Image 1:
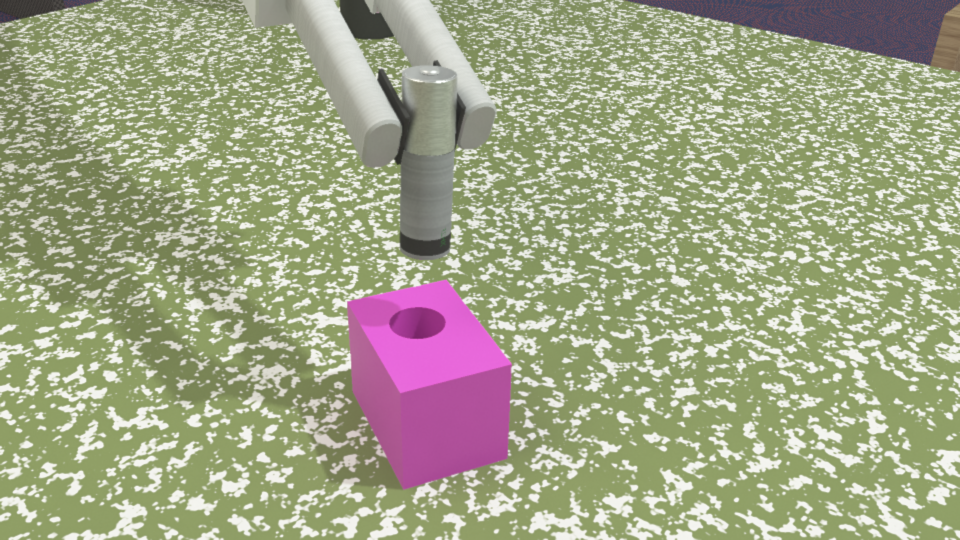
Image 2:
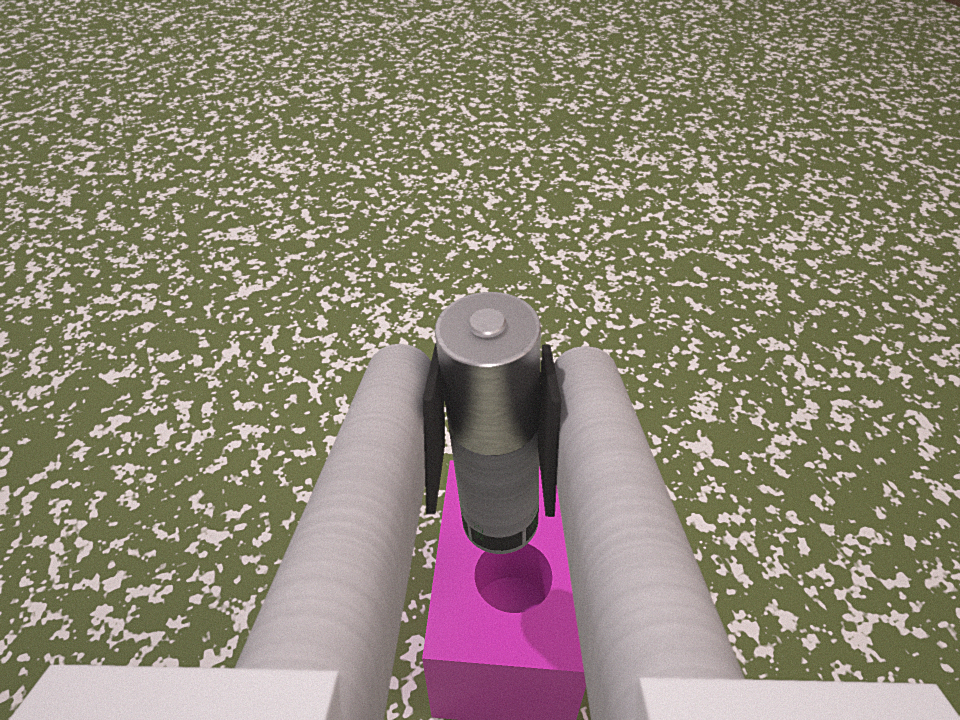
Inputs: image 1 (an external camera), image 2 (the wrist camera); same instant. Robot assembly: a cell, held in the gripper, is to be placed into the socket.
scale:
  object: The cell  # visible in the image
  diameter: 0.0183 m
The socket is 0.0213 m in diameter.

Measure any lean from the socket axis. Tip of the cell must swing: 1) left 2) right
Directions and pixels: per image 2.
1
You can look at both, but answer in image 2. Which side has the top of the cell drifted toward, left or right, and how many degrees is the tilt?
Left, 2.9°
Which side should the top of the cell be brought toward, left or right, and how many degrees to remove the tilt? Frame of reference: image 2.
Right, 2.9°
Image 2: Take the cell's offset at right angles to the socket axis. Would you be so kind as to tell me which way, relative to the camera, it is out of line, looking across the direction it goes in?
Toward the camera
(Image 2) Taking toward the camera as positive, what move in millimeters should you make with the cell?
-1 mm
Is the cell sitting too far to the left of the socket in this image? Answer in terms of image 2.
Yes
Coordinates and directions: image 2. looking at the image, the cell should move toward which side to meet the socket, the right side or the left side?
the right side
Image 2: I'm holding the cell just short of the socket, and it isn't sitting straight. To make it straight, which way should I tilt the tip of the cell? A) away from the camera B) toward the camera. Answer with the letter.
B
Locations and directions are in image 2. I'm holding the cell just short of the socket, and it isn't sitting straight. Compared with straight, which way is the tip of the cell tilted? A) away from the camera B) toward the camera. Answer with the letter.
A
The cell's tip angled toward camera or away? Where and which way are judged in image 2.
away
